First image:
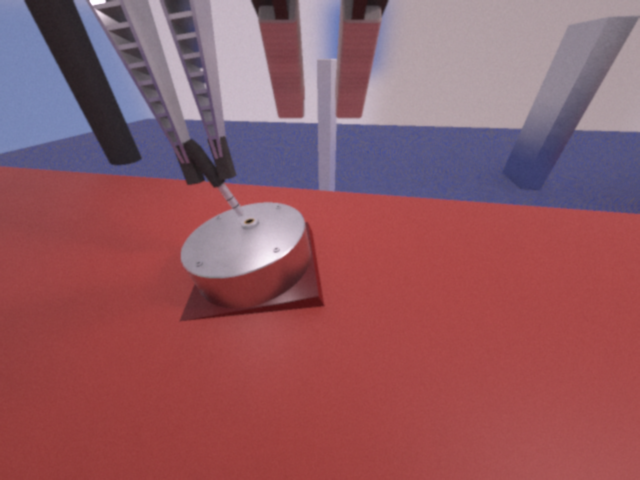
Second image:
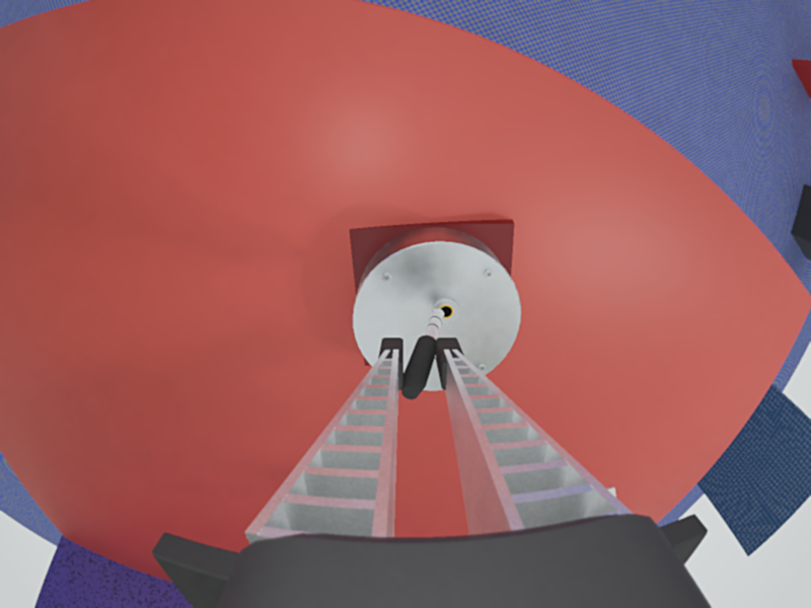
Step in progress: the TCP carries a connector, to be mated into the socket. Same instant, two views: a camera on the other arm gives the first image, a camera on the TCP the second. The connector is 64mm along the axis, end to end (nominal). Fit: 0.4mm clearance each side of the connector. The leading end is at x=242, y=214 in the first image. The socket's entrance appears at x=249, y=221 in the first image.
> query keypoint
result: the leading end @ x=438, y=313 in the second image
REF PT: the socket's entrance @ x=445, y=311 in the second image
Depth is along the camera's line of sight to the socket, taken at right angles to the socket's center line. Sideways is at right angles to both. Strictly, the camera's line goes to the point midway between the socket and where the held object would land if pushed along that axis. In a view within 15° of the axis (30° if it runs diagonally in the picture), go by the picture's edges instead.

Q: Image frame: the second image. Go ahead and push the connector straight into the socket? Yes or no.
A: No. Swing the connector's back end 14° right, pivoting on its leading end. Shift the connector 4.1 mm right and 3.3 mm to the far side. Then guide it straight in.

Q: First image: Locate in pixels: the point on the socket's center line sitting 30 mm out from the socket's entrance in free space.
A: x=237, y=188

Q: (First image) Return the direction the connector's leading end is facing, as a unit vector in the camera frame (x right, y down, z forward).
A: [0.37, 0.71, 0.60]

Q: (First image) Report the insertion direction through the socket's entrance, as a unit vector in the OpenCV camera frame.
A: [0.13, 0.79, 0.60]

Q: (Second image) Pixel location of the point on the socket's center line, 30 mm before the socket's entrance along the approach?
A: x=452, y=341

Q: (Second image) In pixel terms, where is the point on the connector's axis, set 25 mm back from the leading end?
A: x=429, y=338

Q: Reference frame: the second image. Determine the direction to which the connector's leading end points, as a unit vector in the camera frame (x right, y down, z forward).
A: [0.25, -0.46, 0.85]

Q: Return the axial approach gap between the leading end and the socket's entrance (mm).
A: 5.9 mm

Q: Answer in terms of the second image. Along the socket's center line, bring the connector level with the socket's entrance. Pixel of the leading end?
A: x=437, y=308

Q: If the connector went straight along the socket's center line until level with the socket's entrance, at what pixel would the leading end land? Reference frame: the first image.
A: x=244, y=220
